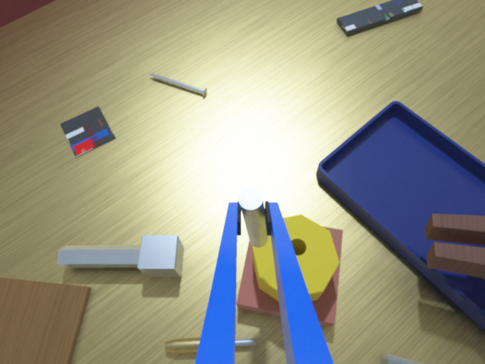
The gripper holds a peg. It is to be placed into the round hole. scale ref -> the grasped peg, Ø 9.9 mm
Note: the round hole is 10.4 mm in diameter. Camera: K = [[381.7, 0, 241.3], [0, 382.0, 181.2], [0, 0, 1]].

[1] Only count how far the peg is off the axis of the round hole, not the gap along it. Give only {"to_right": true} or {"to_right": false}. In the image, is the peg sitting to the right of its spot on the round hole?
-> {"to_right": false}
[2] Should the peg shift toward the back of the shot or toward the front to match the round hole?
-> Toward the back
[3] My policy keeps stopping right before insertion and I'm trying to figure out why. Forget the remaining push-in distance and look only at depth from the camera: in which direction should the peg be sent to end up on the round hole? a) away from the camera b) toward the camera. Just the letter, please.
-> a
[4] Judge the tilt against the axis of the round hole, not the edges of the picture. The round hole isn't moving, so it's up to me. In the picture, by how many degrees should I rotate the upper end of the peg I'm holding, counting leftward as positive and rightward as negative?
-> -4°
